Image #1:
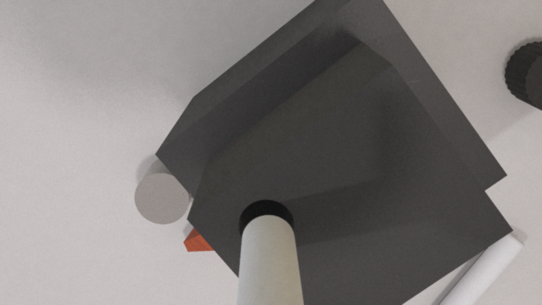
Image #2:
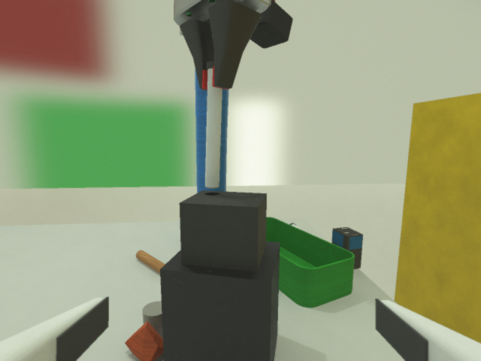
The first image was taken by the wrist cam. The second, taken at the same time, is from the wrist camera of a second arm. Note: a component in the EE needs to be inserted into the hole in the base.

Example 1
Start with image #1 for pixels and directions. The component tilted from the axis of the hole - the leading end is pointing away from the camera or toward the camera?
away
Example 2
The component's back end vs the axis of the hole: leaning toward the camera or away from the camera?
toward
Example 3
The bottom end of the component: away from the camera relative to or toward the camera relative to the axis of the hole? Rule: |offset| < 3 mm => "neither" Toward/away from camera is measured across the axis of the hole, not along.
neither
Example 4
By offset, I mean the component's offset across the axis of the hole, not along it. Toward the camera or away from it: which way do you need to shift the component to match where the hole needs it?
Toward
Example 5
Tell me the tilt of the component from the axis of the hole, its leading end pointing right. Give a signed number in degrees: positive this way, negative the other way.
-1
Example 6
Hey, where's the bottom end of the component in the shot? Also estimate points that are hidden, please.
(268, 238)
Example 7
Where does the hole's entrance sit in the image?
(266, 225)
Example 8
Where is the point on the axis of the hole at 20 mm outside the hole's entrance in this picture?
(265, 260)
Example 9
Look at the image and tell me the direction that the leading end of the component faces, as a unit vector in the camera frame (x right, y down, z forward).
[-0.01, -0.24, 0.97]
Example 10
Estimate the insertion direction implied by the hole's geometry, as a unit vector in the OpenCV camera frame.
[0.01, -0.28, 0.96]
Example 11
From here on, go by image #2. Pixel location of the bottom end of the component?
(212, 187)
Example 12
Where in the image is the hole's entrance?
(212, 193)
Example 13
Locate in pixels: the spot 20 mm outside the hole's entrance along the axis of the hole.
(212, 172)
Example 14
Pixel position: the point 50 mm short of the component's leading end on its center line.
(213, 132)
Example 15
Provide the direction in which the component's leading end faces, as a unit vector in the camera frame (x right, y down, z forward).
[-0.04, 0.99, 0.15]
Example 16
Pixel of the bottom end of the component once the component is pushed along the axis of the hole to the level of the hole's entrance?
(212, 194)
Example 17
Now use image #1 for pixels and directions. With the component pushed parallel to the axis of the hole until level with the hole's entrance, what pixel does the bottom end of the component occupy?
(268, 228)
